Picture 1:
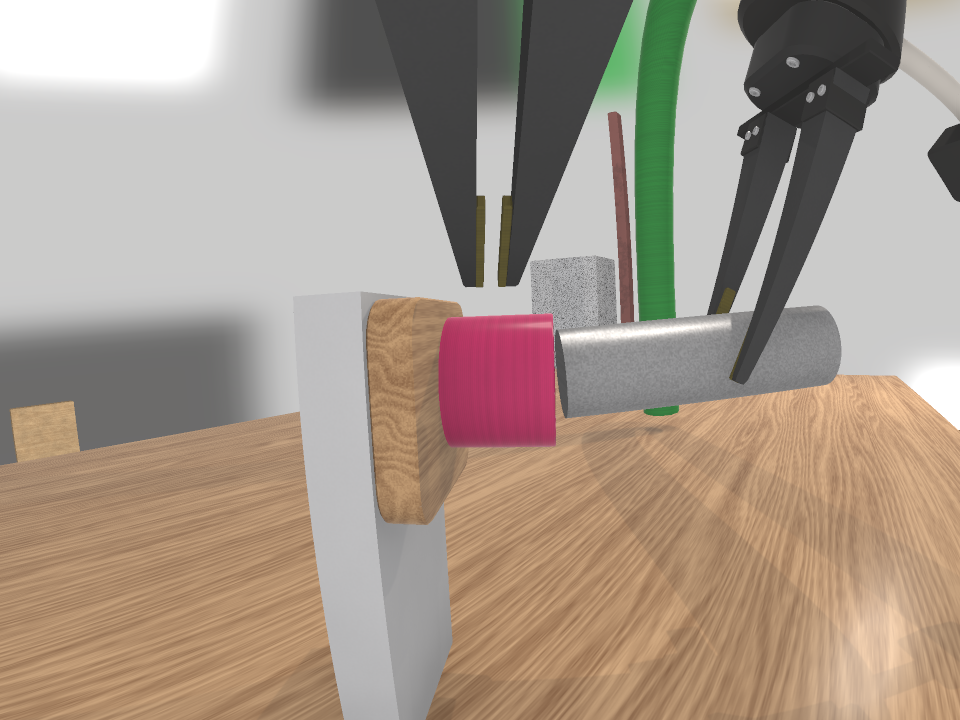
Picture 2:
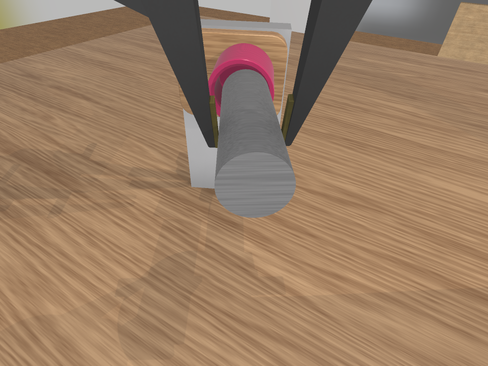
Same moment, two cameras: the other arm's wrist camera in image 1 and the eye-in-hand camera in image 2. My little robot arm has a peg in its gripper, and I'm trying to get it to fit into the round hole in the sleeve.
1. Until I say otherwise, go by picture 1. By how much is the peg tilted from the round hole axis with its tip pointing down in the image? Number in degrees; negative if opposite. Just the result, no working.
4.5
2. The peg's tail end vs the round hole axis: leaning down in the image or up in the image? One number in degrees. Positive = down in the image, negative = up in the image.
-4.5
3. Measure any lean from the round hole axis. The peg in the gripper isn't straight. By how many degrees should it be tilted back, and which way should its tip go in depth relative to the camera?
5.5°, tip away from the camera
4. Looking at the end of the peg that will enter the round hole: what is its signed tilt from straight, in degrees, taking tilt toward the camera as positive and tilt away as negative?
5.5°
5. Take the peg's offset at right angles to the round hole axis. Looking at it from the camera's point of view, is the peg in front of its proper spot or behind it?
behind
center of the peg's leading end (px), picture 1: (561, 373)
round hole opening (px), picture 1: (554, 380)
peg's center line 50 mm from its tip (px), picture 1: (697, 359)
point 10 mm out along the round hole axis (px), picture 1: (584, 379)
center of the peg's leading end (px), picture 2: (245, 93)
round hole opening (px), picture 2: (240, 94)
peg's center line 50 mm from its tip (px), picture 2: (248, 126)
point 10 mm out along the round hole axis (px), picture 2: (238, 100)
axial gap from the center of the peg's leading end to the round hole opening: 2 mm
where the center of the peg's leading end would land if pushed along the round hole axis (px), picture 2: (245, 92)
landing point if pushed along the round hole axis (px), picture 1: (554, 374)
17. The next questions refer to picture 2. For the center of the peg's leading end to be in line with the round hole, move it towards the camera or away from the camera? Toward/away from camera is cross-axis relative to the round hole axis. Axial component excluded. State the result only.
away
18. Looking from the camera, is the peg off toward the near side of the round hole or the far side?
Near side
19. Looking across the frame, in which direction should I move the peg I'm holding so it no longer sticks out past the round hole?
To the left.
